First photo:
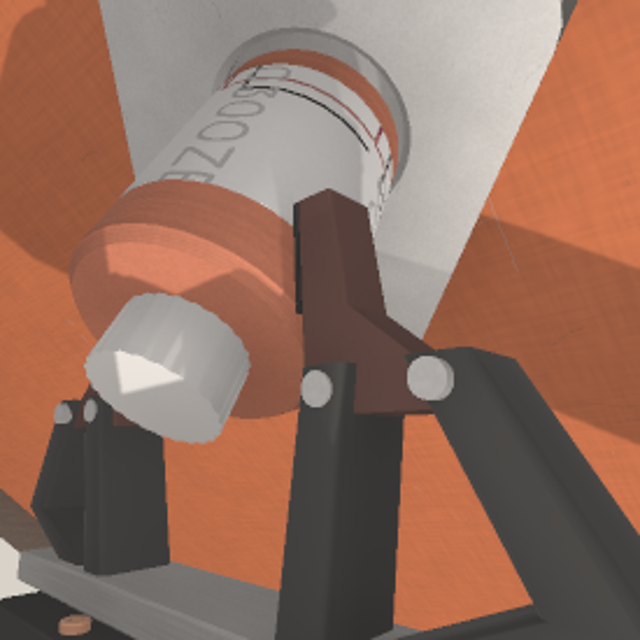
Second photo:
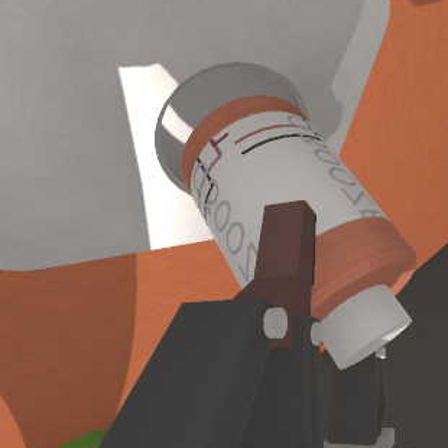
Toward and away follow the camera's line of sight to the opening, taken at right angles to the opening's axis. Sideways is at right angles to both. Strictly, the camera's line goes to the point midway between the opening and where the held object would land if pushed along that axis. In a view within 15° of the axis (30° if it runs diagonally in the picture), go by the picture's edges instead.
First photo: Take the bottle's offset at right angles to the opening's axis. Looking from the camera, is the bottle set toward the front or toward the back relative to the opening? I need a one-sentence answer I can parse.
It is set toward the front.
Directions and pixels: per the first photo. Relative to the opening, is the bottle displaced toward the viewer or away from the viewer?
Toward the viewer
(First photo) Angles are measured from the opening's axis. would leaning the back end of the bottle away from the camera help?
yes
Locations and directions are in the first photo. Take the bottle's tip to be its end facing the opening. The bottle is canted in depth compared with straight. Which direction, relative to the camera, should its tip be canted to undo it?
Toward the camera
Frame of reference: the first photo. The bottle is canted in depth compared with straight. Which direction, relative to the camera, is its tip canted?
Away from the camera
